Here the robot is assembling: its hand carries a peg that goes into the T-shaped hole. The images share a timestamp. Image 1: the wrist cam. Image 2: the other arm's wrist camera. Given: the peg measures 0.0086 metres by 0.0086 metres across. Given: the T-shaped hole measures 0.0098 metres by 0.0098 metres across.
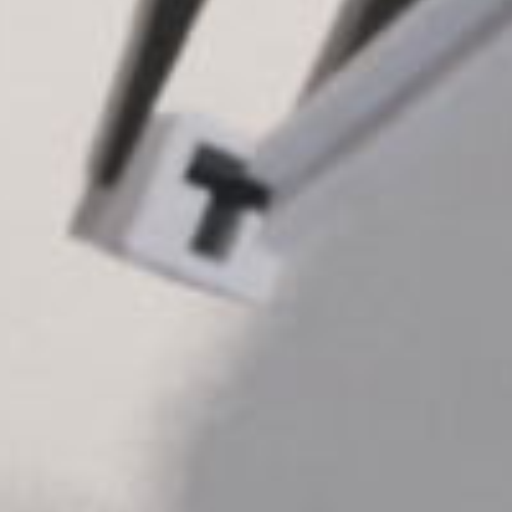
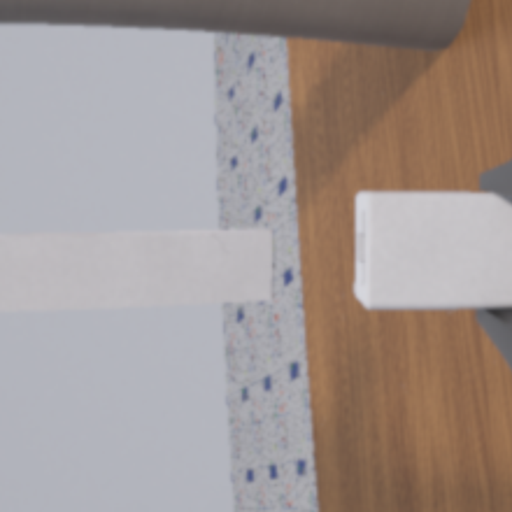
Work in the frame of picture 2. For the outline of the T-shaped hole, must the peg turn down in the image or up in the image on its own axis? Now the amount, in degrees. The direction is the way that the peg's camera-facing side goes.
up, 4.6°

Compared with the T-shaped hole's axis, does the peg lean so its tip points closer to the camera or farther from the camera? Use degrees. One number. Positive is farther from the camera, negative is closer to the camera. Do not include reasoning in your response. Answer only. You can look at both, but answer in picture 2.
+20.4

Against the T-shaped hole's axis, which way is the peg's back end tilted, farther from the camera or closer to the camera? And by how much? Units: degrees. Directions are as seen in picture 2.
closer, 20.4°

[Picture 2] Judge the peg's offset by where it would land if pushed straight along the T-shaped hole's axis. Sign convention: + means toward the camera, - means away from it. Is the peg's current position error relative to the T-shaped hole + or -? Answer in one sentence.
The error is +.

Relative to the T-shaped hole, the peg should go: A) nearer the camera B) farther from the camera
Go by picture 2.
B

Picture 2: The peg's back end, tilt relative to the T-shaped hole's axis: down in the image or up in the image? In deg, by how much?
down, 2.7°

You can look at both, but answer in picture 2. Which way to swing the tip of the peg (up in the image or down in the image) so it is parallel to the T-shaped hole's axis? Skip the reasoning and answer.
down
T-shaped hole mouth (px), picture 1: (226, 209)
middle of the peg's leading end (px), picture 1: (281, 209)
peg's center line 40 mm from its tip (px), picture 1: (498, 37)
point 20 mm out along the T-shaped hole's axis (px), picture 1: (278, 214)
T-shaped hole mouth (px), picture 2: (361, 248)
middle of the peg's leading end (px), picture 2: (262, 261)
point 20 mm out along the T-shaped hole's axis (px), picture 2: (206, 246)
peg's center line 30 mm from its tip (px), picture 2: (26, 268)
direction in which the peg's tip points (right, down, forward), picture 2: [0.90, 0.01, 0.44]
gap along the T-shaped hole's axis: 13 mm
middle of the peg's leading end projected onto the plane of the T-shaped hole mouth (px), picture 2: (361, 262)
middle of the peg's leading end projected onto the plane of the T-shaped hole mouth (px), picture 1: (248, 206)

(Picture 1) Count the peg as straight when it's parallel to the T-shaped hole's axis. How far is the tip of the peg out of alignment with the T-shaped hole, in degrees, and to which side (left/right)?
9.2 degrees, left

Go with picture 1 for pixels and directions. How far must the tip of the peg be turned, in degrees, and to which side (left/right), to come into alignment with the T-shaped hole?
9.2 degrees, right
